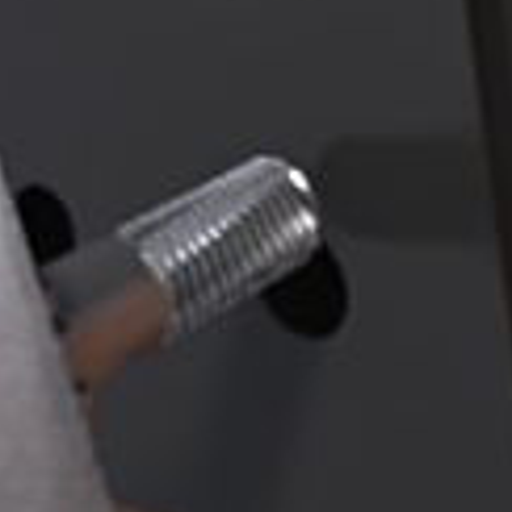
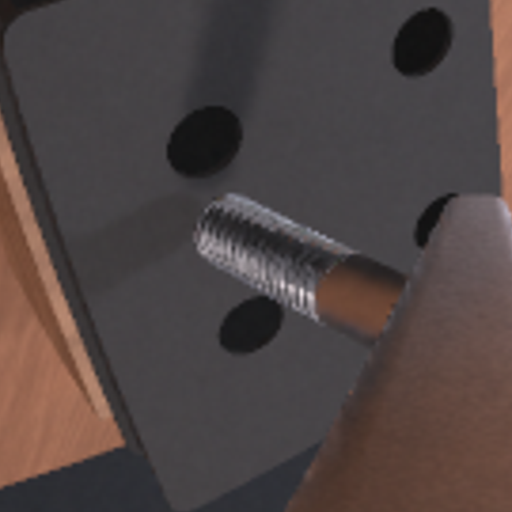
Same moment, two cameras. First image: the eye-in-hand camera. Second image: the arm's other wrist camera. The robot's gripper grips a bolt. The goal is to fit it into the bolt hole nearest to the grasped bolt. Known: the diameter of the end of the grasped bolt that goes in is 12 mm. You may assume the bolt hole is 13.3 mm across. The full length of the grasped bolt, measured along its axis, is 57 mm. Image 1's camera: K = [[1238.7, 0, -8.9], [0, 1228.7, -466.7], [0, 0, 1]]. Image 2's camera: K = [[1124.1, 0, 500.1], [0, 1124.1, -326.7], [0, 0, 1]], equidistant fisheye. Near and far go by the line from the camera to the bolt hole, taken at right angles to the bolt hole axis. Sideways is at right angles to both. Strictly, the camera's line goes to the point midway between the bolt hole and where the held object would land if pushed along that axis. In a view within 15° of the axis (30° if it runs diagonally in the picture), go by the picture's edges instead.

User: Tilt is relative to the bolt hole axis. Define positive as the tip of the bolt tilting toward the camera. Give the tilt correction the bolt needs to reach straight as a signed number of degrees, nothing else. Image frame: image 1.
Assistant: -13

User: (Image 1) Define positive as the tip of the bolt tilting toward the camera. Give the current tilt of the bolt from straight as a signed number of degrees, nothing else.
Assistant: 13

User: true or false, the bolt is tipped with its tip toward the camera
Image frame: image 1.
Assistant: true

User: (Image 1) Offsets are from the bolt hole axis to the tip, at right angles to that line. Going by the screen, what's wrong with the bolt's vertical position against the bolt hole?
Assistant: It's high

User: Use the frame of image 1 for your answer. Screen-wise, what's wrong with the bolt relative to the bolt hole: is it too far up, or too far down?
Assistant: It's too far up on the screen.

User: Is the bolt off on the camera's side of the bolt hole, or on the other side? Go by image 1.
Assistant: the camera's side
